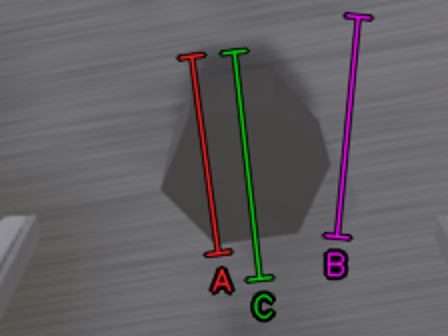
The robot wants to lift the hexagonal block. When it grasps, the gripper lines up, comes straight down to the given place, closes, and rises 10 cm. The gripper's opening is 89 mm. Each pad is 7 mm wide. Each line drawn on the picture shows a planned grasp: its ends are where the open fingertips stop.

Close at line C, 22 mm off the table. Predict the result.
It's held firmly, and lifts cleanly.
